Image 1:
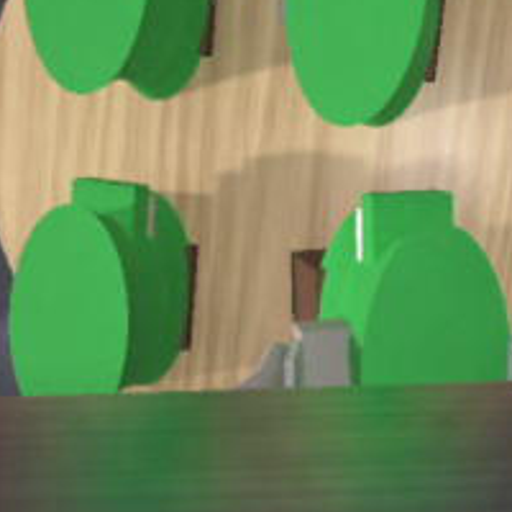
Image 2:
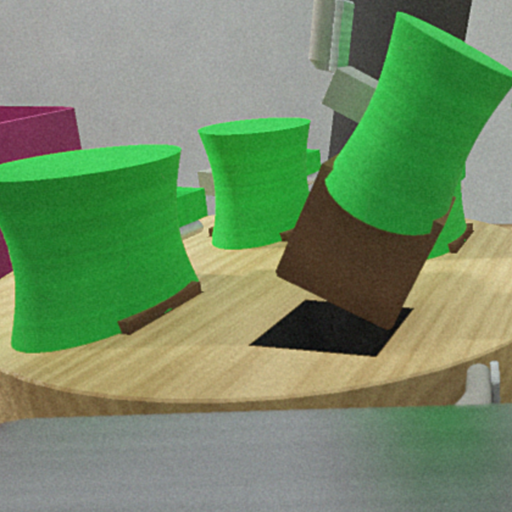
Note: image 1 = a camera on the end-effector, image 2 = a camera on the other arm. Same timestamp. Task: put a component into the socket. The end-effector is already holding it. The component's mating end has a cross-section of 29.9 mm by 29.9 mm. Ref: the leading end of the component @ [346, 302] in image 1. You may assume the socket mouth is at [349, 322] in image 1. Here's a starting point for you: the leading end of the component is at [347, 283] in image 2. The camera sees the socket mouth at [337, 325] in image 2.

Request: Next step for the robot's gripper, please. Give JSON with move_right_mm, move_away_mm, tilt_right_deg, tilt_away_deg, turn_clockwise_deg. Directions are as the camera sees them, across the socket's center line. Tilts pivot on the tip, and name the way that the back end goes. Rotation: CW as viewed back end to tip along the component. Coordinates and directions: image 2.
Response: {"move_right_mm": -3.1, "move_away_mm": -7.0, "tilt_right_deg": -26, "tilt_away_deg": 8, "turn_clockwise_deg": 8}
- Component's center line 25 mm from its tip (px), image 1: [374, 325]
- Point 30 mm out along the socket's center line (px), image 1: [325, 353]
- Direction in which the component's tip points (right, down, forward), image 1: [-0.32, -0.14, 0.94]
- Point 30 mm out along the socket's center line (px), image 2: [329, 208]
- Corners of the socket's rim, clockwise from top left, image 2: [247, 345], [305, 299], [414, 307], [376, 357]
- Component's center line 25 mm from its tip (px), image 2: [387, 199]
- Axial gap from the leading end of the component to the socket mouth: 8.5 mm
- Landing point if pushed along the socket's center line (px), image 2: [349, 314]
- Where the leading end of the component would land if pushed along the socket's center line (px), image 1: [353, 295]

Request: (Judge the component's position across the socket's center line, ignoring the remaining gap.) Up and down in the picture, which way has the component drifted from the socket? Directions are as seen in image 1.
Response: Up

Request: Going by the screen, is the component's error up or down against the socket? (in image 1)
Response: The error is up on the screen.

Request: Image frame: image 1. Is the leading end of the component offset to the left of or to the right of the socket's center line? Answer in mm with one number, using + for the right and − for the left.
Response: 1.0

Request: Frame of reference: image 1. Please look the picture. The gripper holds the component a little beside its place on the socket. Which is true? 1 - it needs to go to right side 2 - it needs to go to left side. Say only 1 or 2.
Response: 2
